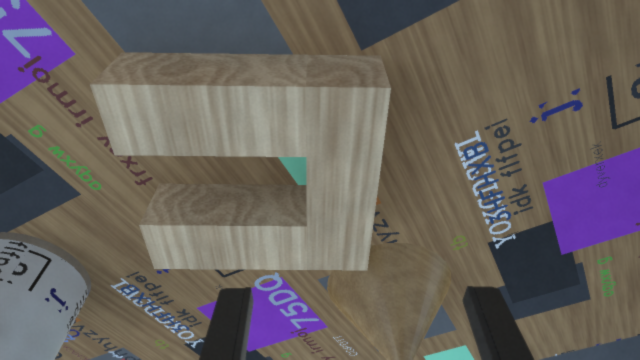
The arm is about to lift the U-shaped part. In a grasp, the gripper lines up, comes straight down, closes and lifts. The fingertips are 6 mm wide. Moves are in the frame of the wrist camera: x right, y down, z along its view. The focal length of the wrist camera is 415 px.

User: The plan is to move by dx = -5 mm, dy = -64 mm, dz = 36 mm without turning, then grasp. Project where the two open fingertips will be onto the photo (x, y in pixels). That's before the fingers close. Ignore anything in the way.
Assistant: (255, 80) and (414, 79)

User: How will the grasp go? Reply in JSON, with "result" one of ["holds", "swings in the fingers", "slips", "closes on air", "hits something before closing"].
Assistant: {"result": "hits something before closing"}

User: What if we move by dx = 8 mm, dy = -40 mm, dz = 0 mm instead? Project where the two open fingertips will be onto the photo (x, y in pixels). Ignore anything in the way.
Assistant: (282, 139) and (494, 138)

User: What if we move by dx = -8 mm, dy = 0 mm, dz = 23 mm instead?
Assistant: (239, 273) and (413, 272)

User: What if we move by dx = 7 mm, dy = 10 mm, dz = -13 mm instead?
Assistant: (272, 353) and (513, 351)

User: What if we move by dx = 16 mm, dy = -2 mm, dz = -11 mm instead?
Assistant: (312, 298) and (547, 297)

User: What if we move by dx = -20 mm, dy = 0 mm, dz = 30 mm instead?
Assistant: (208, 268) and (373, 268)

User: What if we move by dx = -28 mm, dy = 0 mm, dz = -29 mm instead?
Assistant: (77, 336) and (367, 334)
